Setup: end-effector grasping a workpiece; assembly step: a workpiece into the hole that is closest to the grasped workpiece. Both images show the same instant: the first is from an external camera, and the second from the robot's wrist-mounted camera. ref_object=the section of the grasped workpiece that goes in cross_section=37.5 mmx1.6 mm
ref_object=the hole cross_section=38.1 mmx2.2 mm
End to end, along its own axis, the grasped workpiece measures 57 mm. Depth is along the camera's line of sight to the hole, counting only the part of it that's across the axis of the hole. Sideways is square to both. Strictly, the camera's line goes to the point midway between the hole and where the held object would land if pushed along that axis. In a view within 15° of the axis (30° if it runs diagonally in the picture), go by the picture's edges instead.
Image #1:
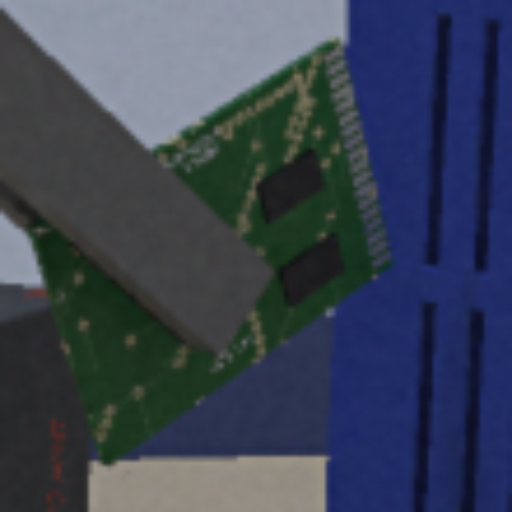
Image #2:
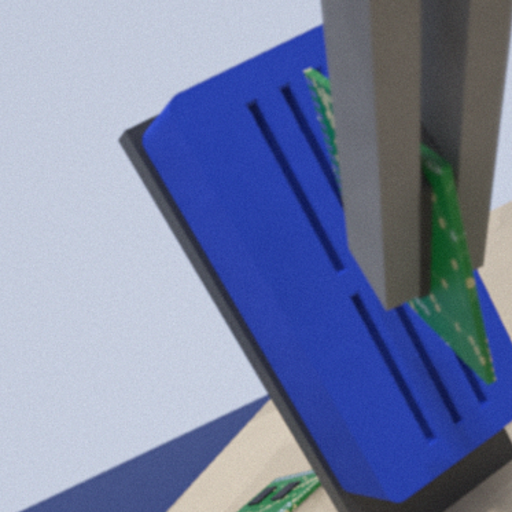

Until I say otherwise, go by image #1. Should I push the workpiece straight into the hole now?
Not yet. Swing the workpiece's rear end 21° toward the top of the picture and 21° nearer to the camera, pivoting on its tip. Turn it 2° anticlockwise, as seen from its rear end. Then guide it straight in.
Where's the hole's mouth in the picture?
[436, 142]
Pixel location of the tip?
[365, 152]
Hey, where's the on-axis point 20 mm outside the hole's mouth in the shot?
[366, 152]
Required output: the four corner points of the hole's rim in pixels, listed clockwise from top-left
[436, 16], [449, 17], [436, 268], [424, 266]
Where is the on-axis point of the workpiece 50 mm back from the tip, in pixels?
[105, 325]
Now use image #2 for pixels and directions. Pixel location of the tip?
[336, 167]
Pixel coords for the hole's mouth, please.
[298, 189]
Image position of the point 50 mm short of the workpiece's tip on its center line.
[451, 267]
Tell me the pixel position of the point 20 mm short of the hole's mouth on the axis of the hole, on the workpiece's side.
[335, 168]
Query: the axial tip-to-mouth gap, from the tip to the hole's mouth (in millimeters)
20.6 mm
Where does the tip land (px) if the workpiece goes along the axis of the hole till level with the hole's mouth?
[299, 189]
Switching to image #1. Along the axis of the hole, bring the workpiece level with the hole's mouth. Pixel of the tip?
[436, 143]
